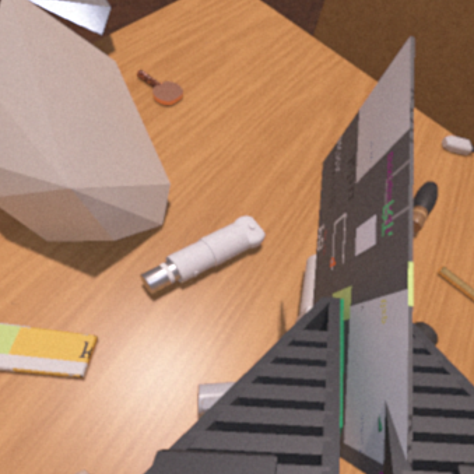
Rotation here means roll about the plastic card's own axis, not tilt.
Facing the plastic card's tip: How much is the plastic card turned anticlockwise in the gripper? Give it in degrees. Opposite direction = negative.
+18
